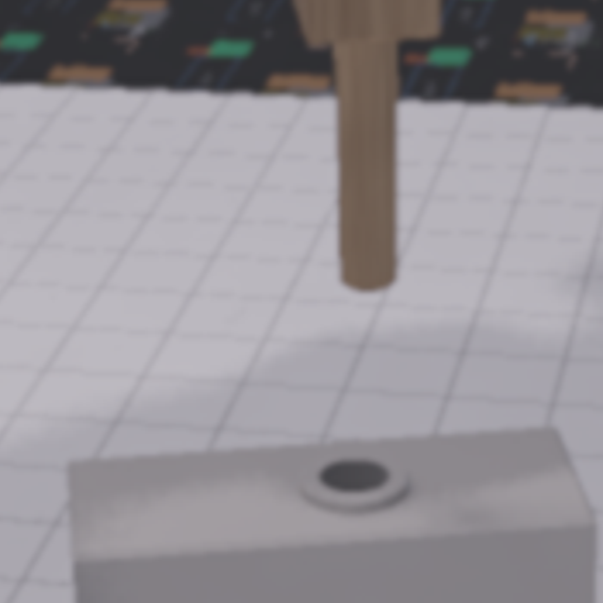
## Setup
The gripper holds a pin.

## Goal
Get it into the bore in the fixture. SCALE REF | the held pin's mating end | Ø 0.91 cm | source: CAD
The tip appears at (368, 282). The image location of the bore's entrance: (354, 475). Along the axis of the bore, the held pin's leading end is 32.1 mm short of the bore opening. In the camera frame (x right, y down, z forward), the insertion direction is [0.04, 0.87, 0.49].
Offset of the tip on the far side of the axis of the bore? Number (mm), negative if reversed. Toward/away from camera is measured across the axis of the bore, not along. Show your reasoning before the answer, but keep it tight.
Tip at (368, 282), bore at (354, 475)
Gap along the axis ≈ 32.1 mm
Pushed straight in, it lands at (370, 467)
Its miss has a component of 7.8 px away from the camera
Scale that way ≈ 2.95 px/mm
Offset = 7.8 / 2.95 = 2.6 mm
So: 2.6
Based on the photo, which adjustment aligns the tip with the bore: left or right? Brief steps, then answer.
Tip at (368, 282), bore at (354, 475)
Gap along the axis ≈ 32.1 mm
Pushed straight in, it lands at (370, 467)
Its miss has a component of 16.4 px right
Scale that way ≈ 6.3 px/mm
Offset = 16.4 / 6.3 = 2.6 mm
So: left
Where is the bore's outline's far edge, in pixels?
(354, 459)
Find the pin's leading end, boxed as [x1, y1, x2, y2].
[344, 273, 392, 292]
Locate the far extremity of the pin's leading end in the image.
(368, 273)
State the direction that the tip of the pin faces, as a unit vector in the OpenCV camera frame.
[0.04, 0.87, 0.49]
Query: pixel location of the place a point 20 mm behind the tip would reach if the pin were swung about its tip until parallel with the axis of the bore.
(367, 159)
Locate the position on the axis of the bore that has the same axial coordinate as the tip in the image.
(351, 290)
